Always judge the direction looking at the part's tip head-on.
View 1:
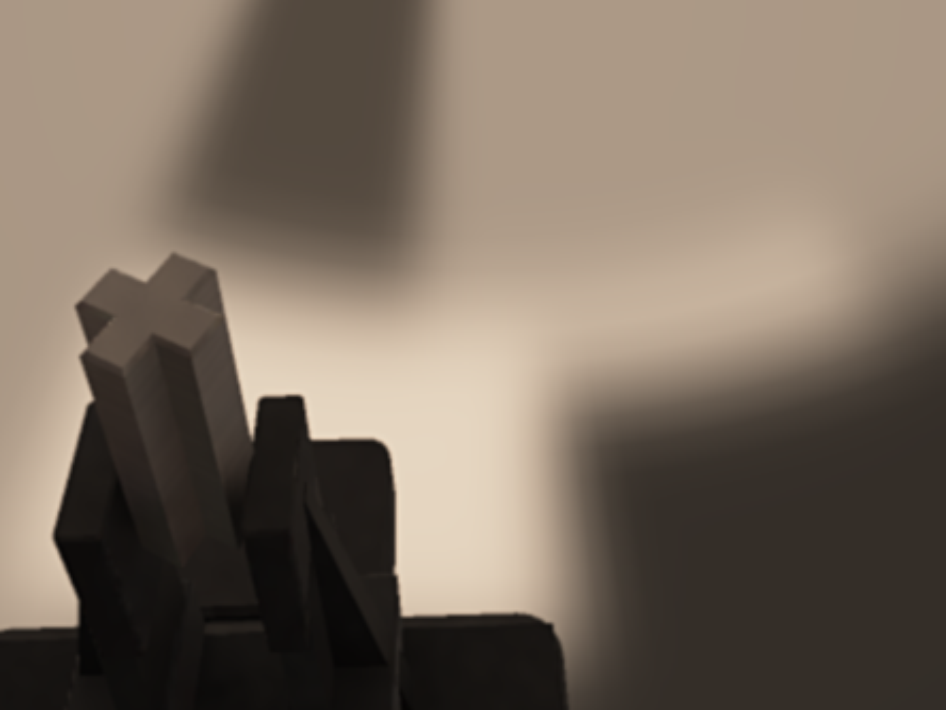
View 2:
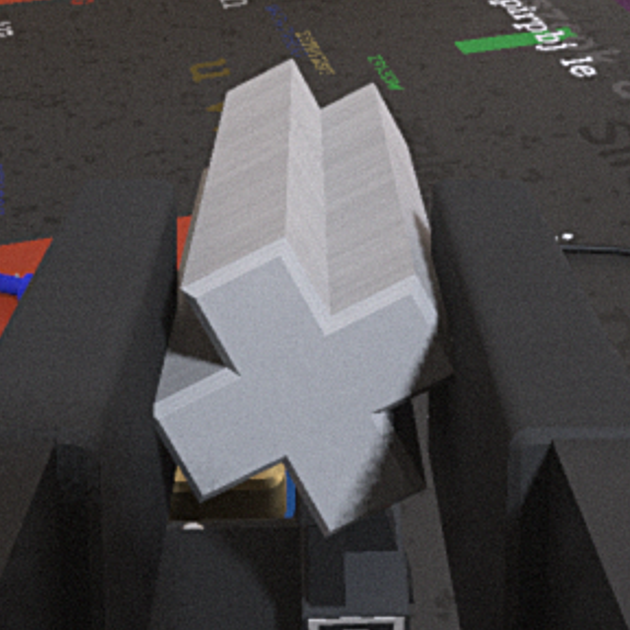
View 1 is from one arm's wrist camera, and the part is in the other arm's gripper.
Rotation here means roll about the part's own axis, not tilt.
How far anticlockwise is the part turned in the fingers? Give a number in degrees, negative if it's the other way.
-28.0

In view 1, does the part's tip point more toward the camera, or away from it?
toward

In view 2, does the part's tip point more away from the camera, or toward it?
away
